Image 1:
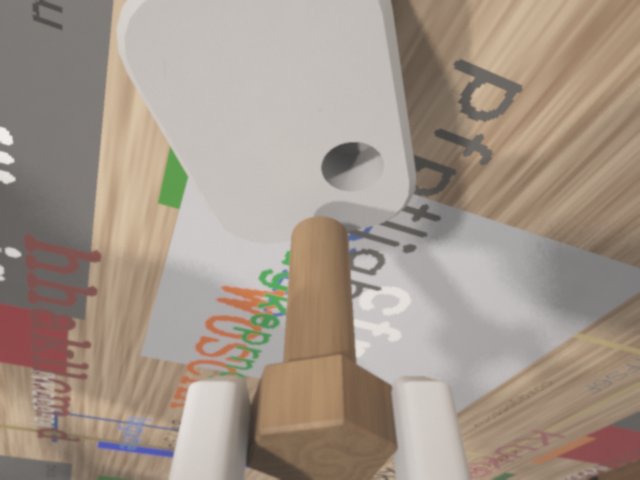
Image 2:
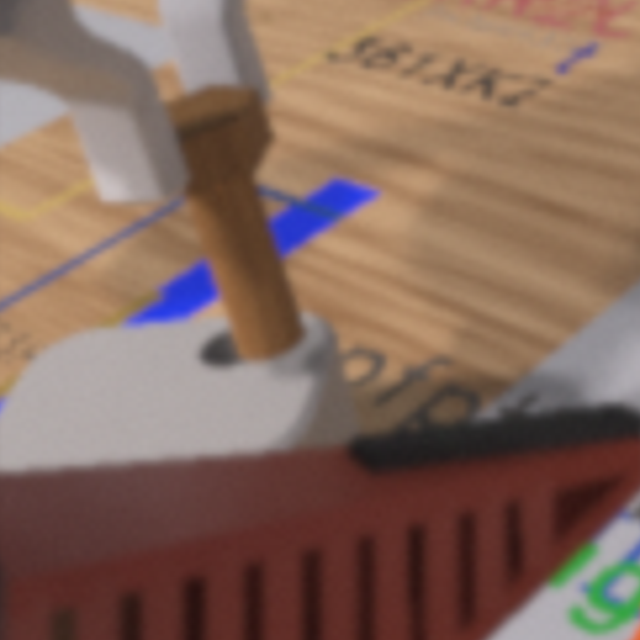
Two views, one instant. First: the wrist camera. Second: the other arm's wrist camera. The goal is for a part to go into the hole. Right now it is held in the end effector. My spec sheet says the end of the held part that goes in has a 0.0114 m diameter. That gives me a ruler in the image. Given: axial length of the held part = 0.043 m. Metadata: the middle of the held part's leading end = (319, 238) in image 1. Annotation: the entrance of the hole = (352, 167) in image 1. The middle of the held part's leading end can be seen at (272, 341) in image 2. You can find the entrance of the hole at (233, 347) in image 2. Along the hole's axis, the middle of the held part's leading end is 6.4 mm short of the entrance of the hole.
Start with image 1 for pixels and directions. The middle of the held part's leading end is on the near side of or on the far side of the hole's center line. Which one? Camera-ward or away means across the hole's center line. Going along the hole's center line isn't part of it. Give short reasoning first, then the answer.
Image 1: tip at (319, 238), hole at (352, 167)
Image 2: tip at (272, 341), hole at (233, 347)
Let g be the gap along the axis, d the offset away from image 1's camera, and s the offset to the right in image 1
s ≈ -6.7 mm
In image 1 it looks 13.3 mm out along the axis: 0.63 g + 0.78 d + 0.04 s = 13.3
In image 2 it looks -1.1 mm out along the axis: 0.85 g - 0.3 d + 0.43 s = -1.1
Solving: g = 6.4 mm, d = 12.2 mm
So: Far side
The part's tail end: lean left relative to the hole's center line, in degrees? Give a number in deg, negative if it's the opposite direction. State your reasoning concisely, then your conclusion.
Tip at (319, 238)
30 mm back along its center line: (319, 371)
If it were straight, that would be at (319, 378)
The difference has a component of 1.4 px right
At about 6.48 px/mm, that's 1.4 / 6.48 = 0.2 mm
Its tail end leans asin(0.2 / 30) = 0° that way
So: 0
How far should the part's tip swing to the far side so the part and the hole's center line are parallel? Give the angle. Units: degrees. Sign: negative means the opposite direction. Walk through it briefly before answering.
If it were straight, the part would be seen about 47° from end-on
It's seen about 43° from end-on
Its tail end leans 47 - 43 = 4° to the near side, so its tip points to the far side
So: -4
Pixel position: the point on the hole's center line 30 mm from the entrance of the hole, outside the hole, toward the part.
(361, 298)
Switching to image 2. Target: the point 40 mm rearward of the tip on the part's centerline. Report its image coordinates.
(200, 129)
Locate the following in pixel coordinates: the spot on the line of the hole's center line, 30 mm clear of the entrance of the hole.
(192, 197)
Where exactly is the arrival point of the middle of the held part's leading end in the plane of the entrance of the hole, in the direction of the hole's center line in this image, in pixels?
(280, 373)
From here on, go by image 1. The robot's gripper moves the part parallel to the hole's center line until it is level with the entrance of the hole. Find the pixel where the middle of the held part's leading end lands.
(319, 215)
